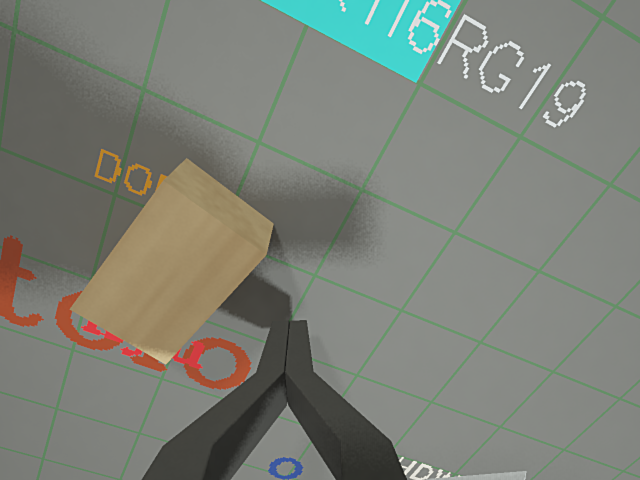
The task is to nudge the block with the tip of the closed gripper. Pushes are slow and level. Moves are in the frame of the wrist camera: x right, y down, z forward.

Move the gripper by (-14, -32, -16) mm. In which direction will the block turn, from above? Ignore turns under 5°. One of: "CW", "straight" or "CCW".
CCW

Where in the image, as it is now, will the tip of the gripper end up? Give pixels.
(229, 221)

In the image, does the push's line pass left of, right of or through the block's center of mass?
Right of it

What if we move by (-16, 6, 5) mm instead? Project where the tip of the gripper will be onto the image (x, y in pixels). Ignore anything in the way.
(236, 354)

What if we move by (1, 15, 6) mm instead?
(296, 384)

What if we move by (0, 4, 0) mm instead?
(290, 352)
